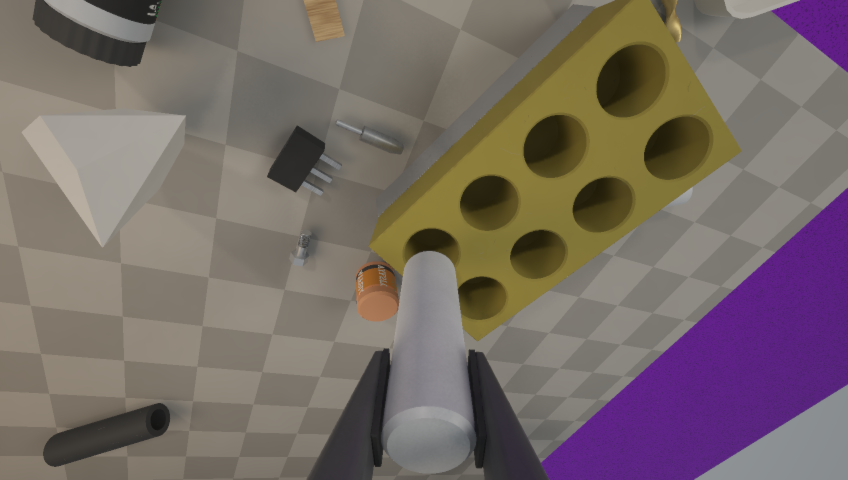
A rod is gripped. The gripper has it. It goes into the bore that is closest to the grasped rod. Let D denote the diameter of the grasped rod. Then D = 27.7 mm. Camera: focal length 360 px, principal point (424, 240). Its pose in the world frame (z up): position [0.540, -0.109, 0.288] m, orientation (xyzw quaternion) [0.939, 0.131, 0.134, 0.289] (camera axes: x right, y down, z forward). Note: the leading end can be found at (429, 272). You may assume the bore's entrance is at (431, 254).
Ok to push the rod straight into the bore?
Yes. It's lined up and straight, so slide it straight in.

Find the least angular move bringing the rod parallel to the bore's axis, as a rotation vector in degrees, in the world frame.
[0, 0, 0]

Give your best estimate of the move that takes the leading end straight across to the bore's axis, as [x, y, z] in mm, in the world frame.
[0.8, 1.4, 0.0]

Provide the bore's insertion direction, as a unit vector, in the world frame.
[0.24, -0.12, -0.96]

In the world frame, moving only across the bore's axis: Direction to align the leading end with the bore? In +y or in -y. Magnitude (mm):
1.4 mm +y

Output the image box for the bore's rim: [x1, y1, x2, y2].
[404, 229, 458, 277]

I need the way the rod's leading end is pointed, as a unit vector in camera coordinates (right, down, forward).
[0.02, -0.42, 0.91]

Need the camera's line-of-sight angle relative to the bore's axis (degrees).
26.9

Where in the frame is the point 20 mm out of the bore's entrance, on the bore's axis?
(431, 271)

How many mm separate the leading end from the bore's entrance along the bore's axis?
19.3 mm

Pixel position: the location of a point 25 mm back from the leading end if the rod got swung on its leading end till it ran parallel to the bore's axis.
(429, 298)

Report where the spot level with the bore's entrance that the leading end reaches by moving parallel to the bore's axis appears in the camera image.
(429, 256)

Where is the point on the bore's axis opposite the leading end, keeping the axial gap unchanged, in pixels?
(431, 270)
